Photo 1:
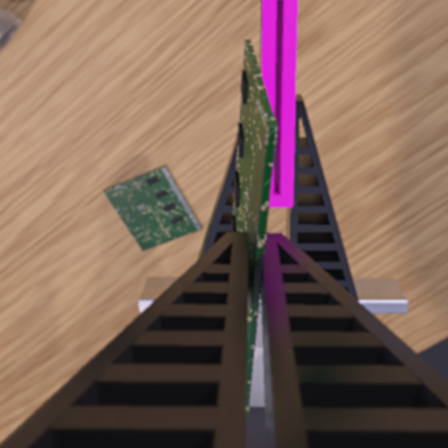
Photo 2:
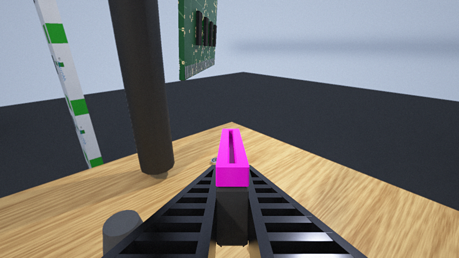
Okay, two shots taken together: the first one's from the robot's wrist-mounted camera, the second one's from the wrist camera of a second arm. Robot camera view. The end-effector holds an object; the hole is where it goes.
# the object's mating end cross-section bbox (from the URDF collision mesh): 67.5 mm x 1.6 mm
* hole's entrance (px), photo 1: (278, 101)
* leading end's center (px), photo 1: (239, 155)
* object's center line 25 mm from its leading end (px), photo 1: (245, 200)
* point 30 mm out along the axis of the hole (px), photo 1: (283, 117)
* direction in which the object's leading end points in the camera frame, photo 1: [-0.07, -0.41, 0.91]
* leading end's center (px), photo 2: (202, 70)
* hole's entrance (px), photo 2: (231, 141)
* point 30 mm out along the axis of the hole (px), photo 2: (231, 82)
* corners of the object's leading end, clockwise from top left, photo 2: (180, 79), (211, 64), (214, 65), (185, 80)
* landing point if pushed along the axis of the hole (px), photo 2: (204, 146)
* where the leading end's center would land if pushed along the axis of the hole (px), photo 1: (241, 129)
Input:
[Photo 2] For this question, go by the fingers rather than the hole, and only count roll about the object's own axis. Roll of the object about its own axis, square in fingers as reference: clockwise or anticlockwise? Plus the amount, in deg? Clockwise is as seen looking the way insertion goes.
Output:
4° clockwise
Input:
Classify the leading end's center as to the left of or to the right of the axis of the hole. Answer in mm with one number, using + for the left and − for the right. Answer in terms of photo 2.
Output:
13.3
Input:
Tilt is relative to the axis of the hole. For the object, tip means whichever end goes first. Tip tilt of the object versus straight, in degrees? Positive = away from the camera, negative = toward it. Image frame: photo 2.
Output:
+11°
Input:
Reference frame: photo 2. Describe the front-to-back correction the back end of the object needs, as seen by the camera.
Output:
Leaning away from the camera
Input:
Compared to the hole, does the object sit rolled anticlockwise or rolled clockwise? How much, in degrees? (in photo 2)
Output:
3° clockwise
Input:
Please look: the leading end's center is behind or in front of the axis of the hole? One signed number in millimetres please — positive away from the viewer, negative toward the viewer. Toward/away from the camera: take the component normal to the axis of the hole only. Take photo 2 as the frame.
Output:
-9.5
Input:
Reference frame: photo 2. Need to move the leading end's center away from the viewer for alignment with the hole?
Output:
yes
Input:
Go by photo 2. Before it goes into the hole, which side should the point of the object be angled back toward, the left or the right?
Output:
It should be angled back toward the right.
